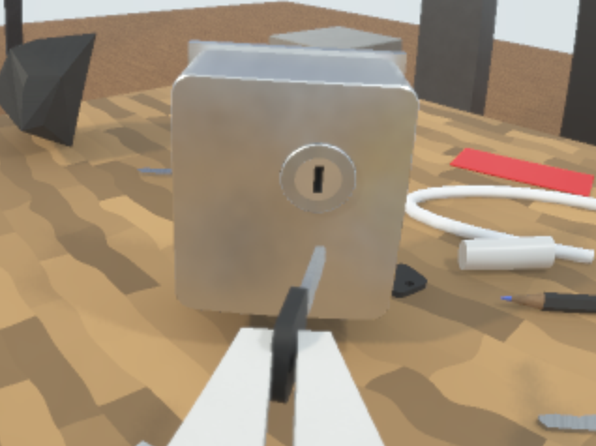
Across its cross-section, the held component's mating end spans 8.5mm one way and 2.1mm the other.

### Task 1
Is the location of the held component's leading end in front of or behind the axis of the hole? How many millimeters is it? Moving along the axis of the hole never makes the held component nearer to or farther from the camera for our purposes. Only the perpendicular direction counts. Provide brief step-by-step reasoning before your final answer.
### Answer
Leading end at (321,256), hole at (318,179)
Gap along the axis ≈ 37.4 mm
Pushed straight in, it lands at (318,191)
Its miss has a component of 11.6 px away from the viewer
Scale that way ≈ 2.91 px/mm
Offset = 11.6 / 2.91 = 4.0 mm
=> Behind, 4.0 mm
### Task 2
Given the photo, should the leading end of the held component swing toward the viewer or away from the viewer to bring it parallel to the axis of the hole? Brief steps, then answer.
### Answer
Leading end at (321,256)
30 mm back along its center line: (298,320)
If it were straight, that would be at (324,332)
The difference has a component of 11.5 px toward the viewer
At about 3.64 px/mm, that's 11.5 / 3.64 = 3.2 mm
Its rear end leans asin(3.2 / 30) = 6° that way, so its leading end points away from the viewer
=> Toward
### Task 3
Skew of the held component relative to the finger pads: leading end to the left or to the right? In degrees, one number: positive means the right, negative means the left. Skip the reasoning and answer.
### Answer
+10
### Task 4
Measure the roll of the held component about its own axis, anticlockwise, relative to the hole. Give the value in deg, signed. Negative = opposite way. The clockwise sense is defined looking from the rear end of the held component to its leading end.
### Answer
+1
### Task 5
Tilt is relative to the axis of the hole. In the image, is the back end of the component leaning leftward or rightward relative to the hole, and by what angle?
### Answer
Leftward, 10°
